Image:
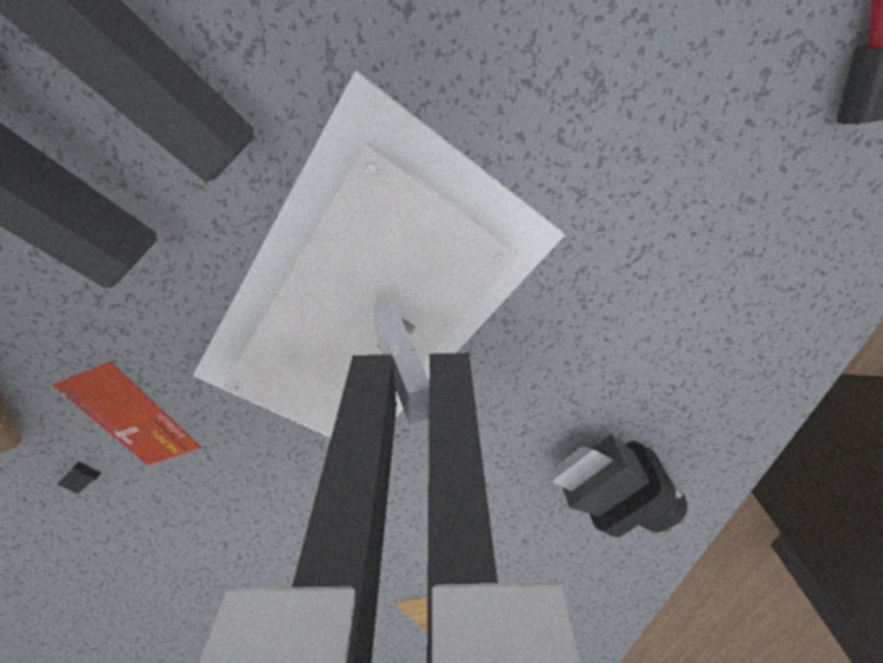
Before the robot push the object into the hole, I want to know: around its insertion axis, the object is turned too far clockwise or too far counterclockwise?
Too far counterclockwise
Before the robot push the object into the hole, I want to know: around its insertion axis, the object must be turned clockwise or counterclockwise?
Clockwise
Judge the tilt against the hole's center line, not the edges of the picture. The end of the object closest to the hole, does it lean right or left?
It leans left.
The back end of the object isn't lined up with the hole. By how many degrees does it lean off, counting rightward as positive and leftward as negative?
+21.3°
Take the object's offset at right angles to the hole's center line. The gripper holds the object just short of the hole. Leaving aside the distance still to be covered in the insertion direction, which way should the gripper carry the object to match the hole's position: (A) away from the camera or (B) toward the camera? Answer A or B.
A
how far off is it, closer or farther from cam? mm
closer, 16.2 mm
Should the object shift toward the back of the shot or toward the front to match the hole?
Toward the back
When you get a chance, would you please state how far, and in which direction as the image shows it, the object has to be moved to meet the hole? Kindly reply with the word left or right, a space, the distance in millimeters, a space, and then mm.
right 6.7 mm
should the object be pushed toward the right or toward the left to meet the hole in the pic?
toward the right
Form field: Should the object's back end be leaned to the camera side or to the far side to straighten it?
The back end should be leaned 6.6° to the camera side.
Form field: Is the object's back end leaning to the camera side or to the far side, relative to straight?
The back end leans 6.6° to the far side.
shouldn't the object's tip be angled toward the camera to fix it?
no
